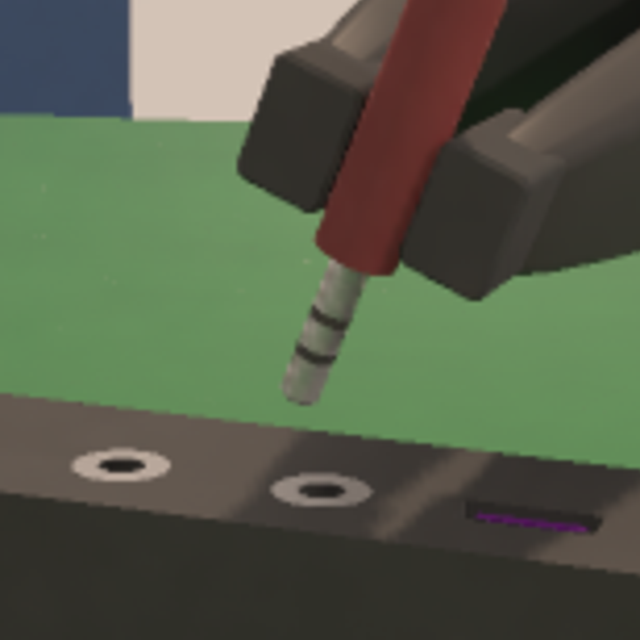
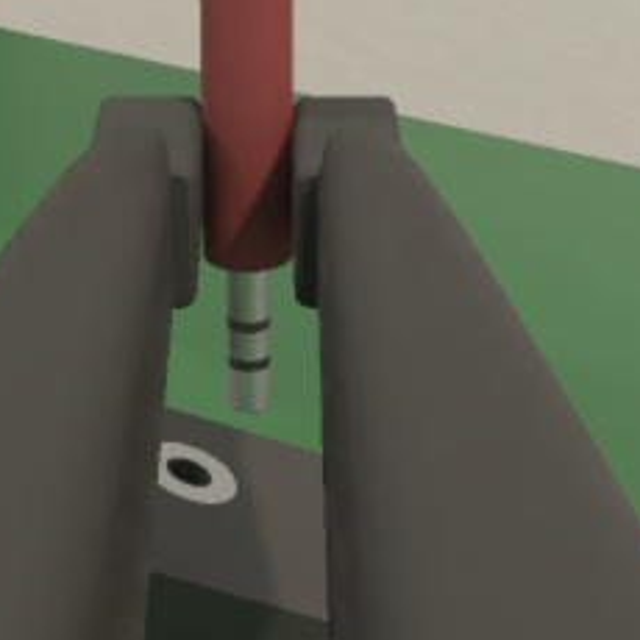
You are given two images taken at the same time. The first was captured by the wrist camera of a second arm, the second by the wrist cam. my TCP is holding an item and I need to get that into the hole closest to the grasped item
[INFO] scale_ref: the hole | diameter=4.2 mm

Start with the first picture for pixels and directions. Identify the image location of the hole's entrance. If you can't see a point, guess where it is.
(321, 491)
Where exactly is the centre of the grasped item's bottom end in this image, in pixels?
(297, 397)
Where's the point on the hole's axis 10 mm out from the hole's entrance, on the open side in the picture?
(323, 378)
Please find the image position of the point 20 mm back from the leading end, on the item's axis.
(381, 188)
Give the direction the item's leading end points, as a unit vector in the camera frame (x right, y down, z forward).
[-0.38, 0.81, 0.45]
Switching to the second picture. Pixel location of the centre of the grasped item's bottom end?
(249, 407)
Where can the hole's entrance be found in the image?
(189, 472)
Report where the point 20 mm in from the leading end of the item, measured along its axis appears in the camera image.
(247, 185)
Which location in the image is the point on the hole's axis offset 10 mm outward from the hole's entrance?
(230, 375)
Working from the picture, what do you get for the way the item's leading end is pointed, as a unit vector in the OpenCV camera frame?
[0.00, 0.92, 0.38]
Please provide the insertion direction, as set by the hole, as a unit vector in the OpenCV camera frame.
[-0.36, 0.86, 0.37]
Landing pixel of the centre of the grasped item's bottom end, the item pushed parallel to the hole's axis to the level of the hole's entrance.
(216, 483)
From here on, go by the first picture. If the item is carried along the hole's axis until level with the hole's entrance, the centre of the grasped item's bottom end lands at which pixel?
(296, 486)
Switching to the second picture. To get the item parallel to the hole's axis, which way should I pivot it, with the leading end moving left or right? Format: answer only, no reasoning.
Left
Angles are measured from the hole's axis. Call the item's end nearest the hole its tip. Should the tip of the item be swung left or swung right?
It should be swung left.
